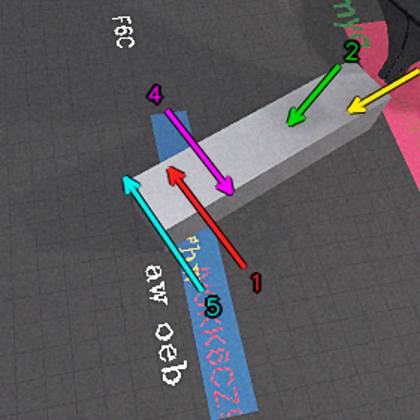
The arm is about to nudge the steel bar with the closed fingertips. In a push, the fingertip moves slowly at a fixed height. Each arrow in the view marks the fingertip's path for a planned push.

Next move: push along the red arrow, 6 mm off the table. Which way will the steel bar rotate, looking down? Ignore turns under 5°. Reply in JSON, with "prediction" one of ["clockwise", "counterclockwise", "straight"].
{"prediction": "clockwise"}
